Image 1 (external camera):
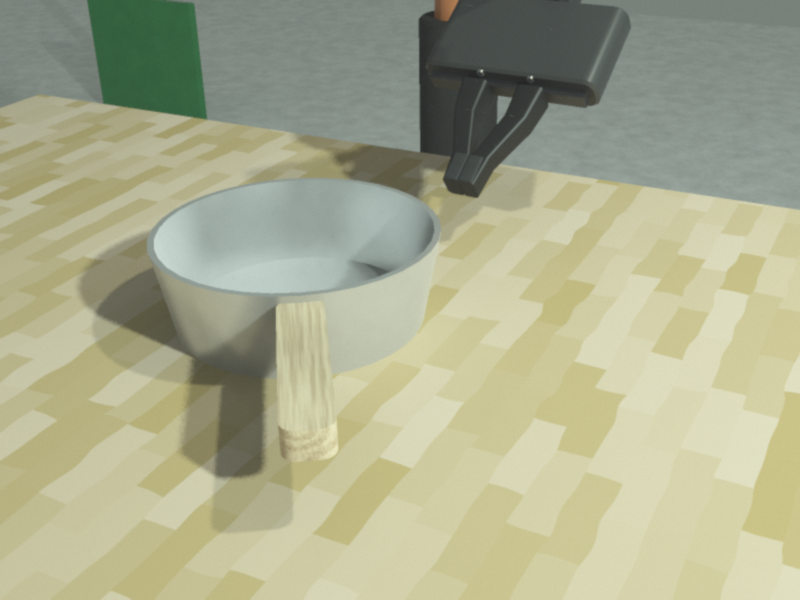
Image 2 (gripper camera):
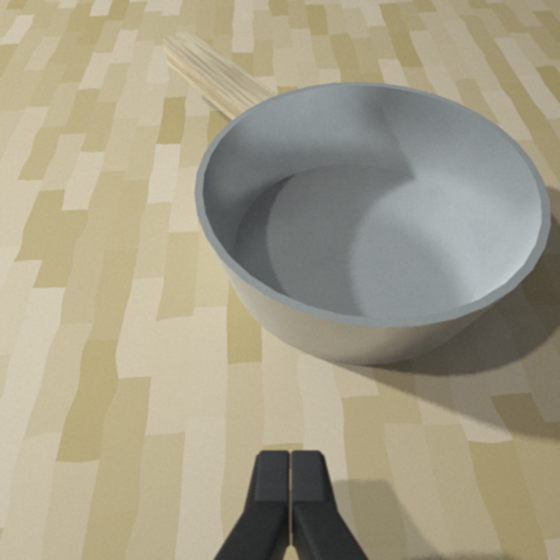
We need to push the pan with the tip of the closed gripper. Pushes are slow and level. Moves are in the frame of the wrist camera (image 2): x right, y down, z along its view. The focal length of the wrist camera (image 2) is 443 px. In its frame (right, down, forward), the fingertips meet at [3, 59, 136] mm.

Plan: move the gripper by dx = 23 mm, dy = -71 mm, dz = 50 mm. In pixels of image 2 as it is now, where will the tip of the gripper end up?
[342, 252]

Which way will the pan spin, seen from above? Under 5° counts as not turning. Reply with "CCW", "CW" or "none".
none
